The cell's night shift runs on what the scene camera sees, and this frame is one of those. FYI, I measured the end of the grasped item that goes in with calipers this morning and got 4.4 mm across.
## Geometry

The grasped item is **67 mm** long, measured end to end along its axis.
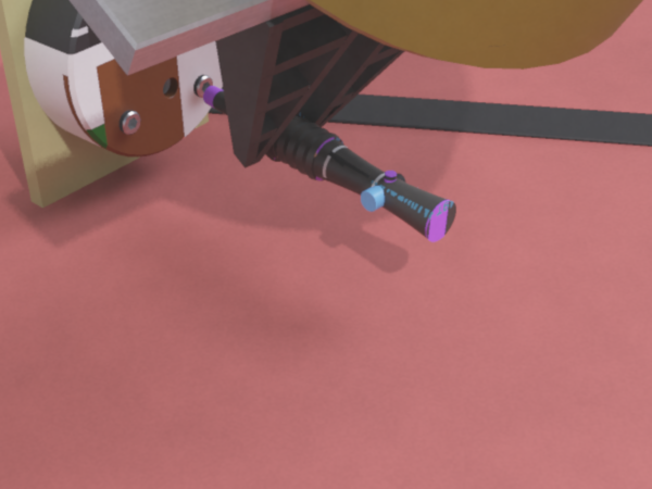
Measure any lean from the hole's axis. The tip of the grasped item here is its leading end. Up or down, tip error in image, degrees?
Up 5°

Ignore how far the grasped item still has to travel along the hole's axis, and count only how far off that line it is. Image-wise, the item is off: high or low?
High

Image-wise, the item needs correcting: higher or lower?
Lower

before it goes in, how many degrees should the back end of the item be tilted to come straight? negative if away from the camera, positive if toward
-2°
